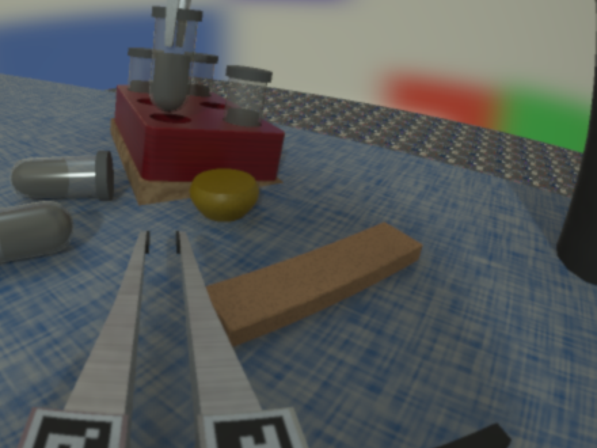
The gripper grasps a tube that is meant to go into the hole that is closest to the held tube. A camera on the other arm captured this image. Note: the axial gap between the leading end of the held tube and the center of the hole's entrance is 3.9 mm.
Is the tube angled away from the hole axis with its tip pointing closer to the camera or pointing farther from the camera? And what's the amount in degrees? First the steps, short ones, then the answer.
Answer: If it were straight, the tube would be seen about 78° from end-on
It's seen about 76° from end-on
Its back end leans 78 - 76 = 2° closer to the camera, so its tip points farther from the camera
So: farther, 2 degrees
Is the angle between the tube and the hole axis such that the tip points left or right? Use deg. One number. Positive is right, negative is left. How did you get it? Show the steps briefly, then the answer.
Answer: Tip at (167, 111)
50 mm back along its center line: (175, 33)
If it were straight, that would be at (176, 33)
The difference has a component of 0.8 px left
At about 1.63 px/mm, that's 0.8 / 1.63 = 0.5 mm
Its back end leans asin(0.5 / 50) = 1° that way, so its tip points right
So: 1
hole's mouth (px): (170, 118)
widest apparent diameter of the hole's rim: 42 px
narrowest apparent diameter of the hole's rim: 9 px
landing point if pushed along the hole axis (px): (167, 117)
